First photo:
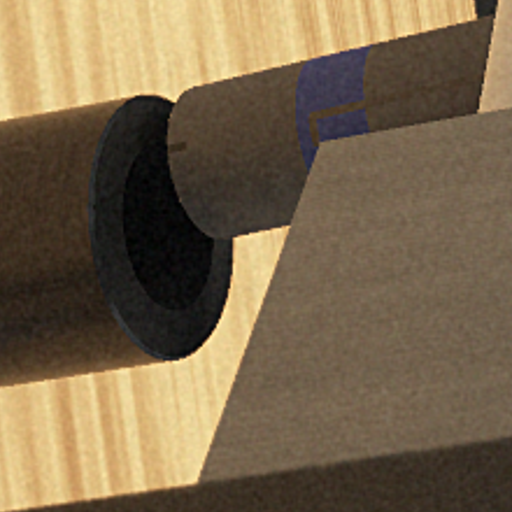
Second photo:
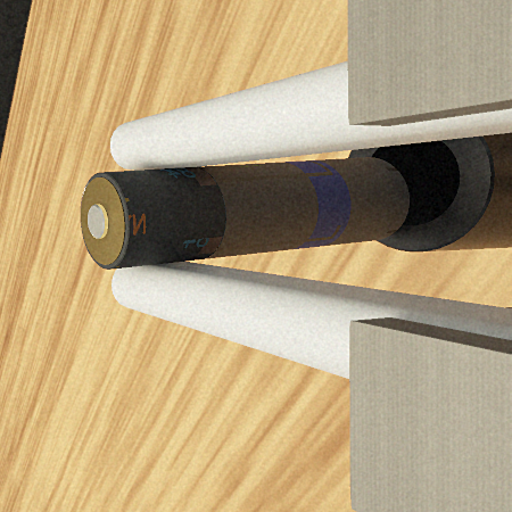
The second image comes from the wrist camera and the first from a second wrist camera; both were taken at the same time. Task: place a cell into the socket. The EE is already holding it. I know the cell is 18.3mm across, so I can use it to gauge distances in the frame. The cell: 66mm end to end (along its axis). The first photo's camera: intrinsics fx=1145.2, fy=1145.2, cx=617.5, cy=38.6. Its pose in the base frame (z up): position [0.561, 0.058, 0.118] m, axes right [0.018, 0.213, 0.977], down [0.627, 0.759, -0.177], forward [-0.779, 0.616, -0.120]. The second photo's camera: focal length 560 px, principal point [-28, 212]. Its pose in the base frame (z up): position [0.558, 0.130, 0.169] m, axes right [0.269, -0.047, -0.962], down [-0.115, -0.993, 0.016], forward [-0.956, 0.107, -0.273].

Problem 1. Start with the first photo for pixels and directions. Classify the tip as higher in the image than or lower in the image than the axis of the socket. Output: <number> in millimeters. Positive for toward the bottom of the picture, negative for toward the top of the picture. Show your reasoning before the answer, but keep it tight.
Tip at [209, 163], socket at [171, 224]
Gap along the axis ≈ 4.7 mm
Pushed straight in, it lands at [171, 169]
Its miss has a component of 53.7 px toward the top of the picture
Scale that way ≈ 8.57 px/mm
Offset = 53.7 / 8.57 = 6.3 mm
Final answer: -6.3
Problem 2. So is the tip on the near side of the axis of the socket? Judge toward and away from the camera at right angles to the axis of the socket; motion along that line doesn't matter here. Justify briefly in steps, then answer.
The first photo: tip at [209, 163], socket at [171, 224]
The second photo: tip at [368, 198], socket at [408, 179]
Let g be the gap along the axis, d the offset away from the first photo's camera, and s the offset downward in the first photo
s ≈ -6.3 mm
In the first photo it looks 5.0 mm out along the axis: 0.87 g + 0.49 d + 0.01 s = 5.0
In the second photo it looks 4.3 mm across the axis (down is positive): -0.54 d - 0.84 s = 4.3
Solving: g = 4.8 mm, d = 1.8 mm
Final answer: no
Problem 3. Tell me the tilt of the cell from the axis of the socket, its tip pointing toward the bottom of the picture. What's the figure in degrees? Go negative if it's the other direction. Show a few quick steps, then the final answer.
Tip at [209, 163]
30 mm back along its center line: [449, 108]
If it were straight, that would be at [454, 120]
The difference has a component of 12.2 px toward the top of the picture
At about 8.77 px/mm, that's 12.2 / 8.77 = 1.4 mm
Its back end leans asin(1.4 / 30) = 3° that way, so its tip points toward the bottom of the picture
Final answer: 3
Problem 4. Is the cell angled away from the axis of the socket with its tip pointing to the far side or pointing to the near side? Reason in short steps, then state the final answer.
If it were straight, the cell would be seen about 63° from end-on
It's seen about 61° from end-on
Its back end leans 63 - 61 = 2° to the near side, so its tip points to the far side
Final answer: far side
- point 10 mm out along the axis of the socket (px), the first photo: [252, 210]
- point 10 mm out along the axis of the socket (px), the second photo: [372, 179]
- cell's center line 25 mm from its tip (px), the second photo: [275, 206]
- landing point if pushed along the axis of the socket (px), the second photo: [384, 198]
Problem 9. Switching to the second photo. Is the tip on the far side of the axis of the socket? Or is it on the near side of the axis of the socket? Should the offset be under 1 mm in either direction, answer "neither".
far side
